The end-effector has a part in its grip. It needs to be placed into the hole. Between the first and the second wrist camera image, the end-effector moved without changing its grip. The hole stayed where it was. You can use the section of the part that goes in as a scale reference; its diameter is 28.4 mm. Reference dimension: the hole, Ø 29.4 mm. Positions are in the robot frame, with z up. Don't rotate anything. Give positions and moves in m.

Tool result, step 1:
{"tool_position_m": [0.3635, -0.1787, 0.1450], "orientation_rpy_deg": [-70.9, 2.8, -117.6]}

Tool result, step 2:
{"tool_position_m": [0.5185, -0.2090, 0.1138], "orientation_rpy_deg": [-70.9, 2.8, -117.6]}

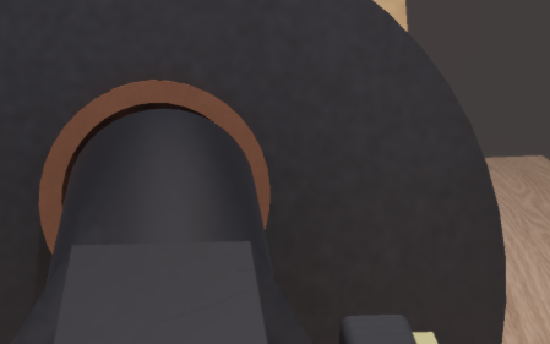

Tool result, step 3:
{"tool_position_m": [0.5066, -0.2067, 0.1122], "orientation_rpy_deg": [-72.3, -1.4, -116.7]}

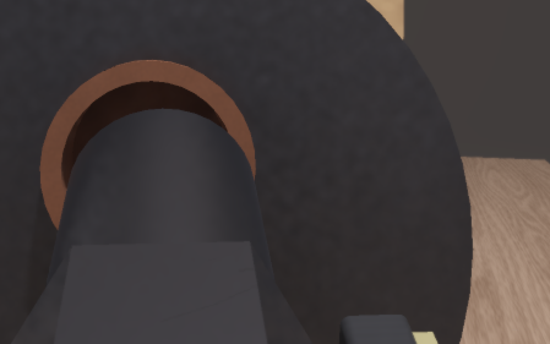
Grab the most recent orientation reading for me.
[-72.3, -1.4, -116.7]
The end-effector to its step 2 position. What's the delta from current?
[0.0119, -0.0023, 0.0016]
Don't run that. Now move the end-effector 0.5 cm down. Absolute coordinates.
[0.5066, -0.2067, 0.1072]
